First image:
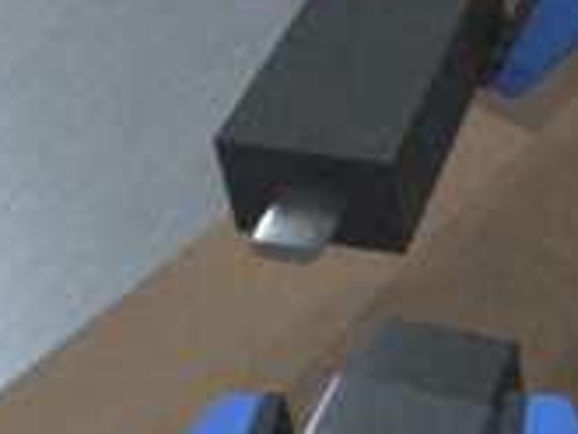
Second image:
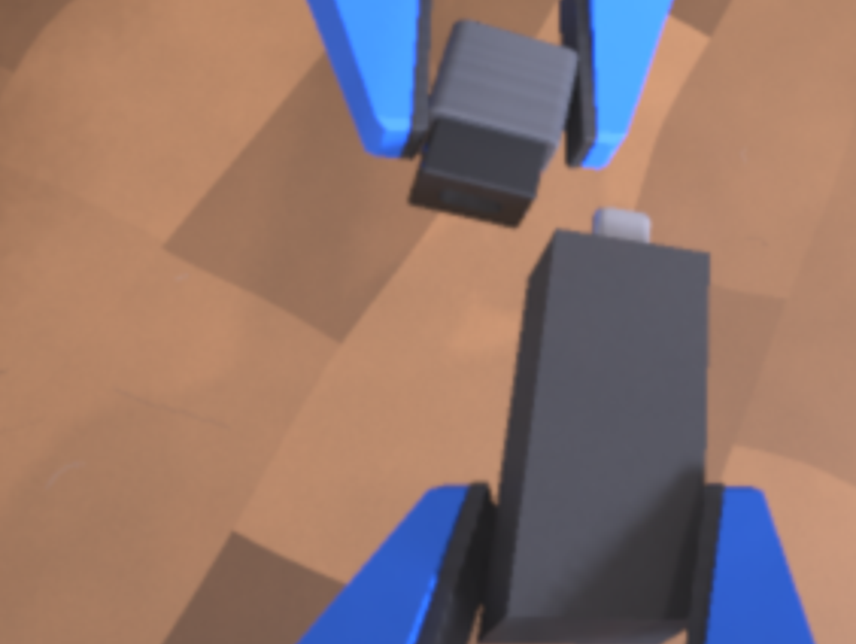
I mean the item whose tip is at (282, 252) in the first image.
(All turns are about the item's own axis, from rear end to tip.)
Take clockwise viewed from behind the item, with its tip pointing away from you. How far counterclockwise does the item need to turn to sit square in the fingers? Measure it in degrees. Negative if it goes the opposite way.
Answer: 26
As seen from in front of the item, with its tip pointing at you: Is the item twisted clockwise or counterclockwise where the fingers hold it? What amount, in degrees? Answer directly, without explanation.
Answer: 26° counterclockwise
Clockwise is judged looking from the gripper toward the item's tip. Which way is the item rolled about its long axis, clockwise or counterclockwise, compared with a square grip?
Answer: Clockwise
